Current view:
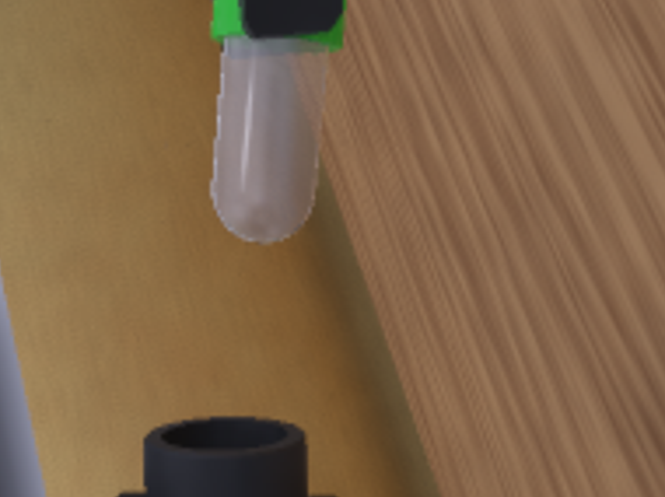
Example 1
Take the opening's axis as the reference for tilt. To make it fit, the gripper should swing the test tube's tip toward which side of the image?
Right
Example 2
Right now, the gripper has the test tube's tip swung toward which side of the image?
Left
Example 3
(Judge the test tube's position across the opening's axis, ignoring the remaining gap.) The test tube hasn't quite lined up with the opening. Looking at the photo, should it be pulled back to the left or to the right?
It should be pulled back to the left.
